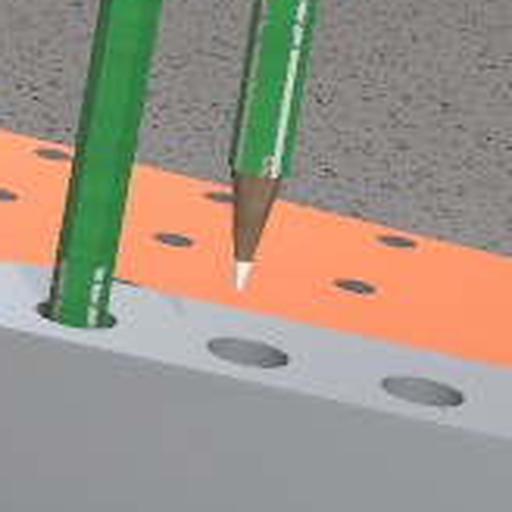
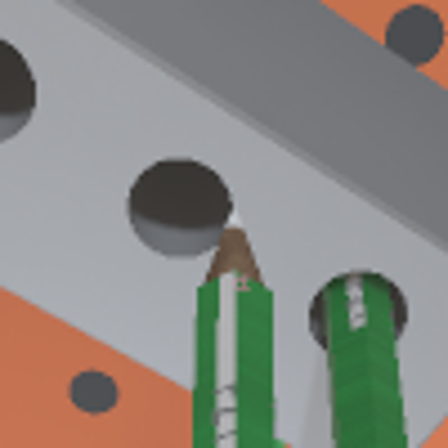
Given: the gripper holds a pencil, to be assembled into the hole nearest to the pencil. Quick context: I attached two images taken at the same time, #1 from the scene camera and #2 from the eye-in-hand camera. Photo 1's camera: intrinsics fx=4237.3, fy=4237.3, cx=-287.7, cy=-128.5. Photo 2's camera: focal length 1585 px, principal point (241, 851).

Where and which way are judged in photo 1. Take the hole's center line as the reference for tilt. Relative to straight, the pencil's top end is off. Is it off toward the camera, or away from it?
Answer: away
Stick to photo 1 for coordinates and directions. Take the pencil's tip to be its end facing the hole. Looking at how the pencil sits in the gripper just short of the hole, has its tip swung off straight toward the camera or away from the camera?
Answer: Its tip has swung 2° toward the camera.
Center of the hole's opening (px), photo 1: (247, 352)
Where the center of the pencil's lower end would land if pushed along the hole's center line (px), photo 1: (224, 365)
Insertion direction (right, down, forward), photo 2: [0.00, -0.76, 0.65]
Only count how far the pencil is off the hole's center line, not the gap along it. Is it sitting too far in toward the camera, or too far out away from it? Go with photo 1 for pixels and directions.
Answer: Too far in toward the camera
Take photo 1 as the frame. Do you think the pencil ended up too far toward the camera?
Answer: Yes
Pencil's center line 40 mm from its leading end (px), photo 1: (281, 28)
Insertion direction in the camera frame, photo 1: [-0.15, 0.96, 0.22]
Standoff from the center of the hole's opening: 0.012 m
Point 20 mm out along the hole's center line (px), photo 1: (271, 226)
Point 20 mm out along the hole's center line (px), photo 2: (175, 298)
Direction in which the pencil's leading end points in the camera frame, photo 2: [0.00, -0.78, 0.62]
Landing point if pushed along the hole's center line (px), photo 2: (234, 164)
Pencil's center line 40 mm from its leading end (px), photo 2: (232, 435)
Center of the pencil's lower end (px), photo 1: (237, 289)
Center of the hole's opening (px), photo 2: (180, 209)
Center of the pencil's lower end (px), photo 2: (234, 215)
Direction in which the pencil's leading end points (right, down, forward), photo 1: [-0.14, 0.97, 0.19]
